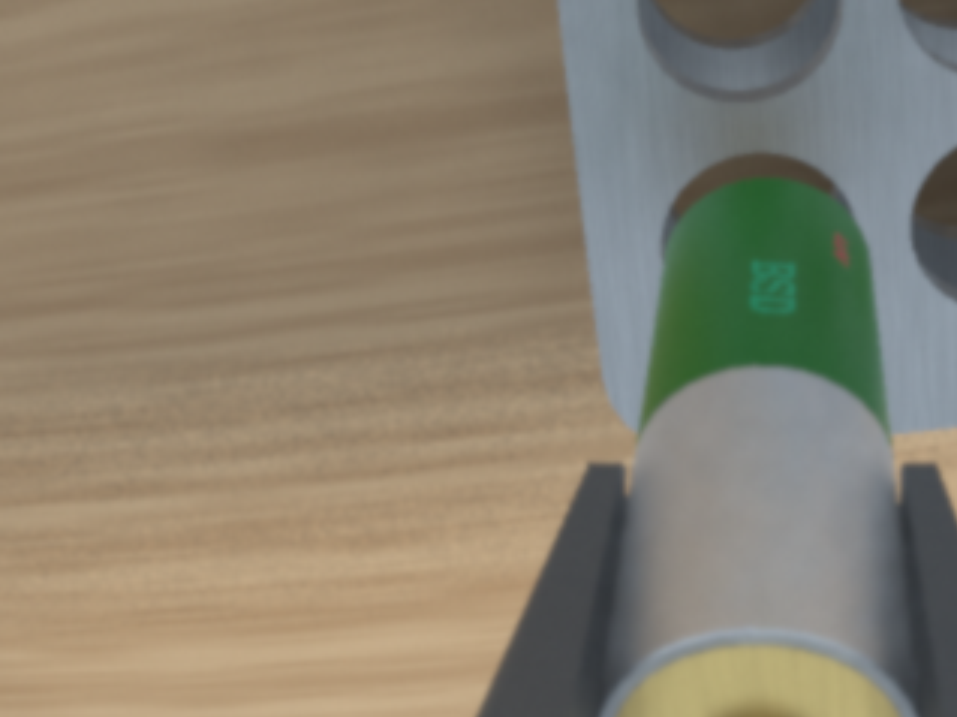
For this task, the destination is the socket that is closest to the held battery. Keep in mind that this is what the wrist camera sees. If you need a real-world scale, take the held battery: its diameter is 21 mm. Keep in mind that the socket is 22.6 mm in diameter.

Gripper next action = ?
Tilt the held battery's rear end 3.9° right and 2.9° closer to the camera, pivoting on its tip. Shift the held battery 0.0054 m farther from the camera. Then guide it straight in.
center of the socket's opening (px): x=760, y=246
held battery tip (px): x=767, y=271
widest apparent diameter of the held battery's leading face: 208 px
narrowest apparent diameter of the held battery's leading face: 184 px
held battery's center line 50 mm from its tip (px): x=762, y=571
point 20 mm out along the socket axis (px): x=769, y=320
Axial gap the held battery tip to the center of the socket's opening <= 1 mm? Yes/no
no
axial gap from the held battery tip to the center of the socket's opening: 0.0198 m
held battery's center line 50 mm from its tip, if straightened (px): x=805, y=538
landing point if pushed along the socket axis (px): x=758, y=202
